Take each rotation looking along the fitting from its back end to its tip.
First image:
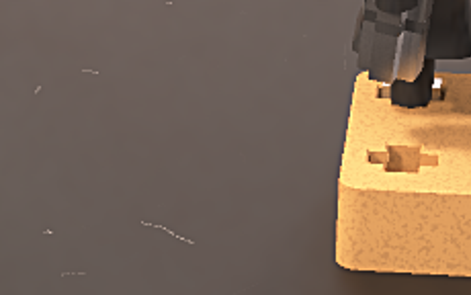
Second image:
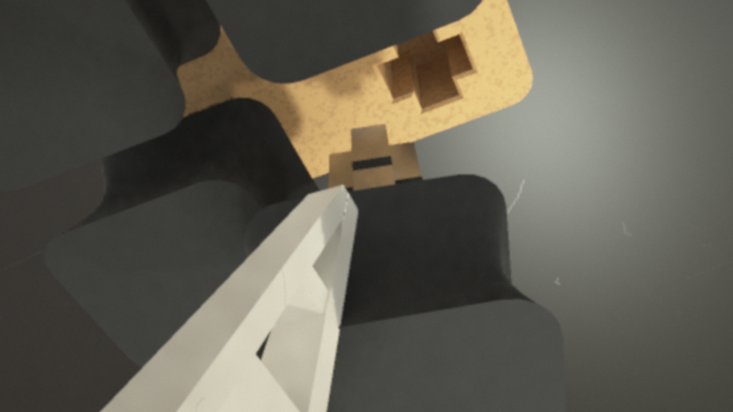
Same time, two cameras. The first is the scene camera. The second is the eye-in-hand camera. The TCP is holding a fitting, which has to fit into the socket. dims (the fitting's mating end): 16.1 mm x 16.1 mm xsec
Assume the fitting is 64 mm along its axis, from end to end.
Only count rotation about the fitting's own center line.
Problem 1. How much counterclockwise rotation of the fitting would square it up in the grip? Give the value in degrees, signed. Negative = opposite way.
16
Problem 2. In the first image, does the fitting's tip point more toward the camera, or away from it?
away
